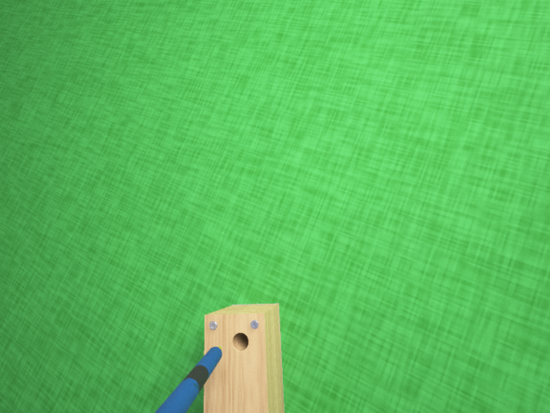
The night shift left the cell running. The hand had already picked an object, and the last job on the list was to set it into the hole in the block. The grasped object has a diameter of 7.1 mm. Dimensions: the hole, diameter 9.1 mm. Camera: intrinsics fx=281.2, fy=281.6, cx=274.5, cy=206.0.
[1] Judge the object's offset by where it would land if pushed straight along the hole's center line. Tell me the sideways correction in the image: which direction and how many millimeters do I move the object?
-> Right, 10.2 mm

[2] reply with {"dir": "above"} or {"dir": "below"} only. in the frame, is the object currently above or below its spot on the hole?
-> {"dir": "below"}

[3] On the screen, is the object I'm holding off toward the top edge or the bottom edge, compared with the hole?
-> bottom

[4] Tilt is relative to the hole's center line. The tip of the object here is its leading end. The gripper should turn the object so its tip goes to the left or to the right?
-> So the tip goes to the right.

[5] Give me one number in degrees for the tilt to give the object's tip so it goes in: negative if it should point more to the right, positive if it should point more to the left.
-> -10°
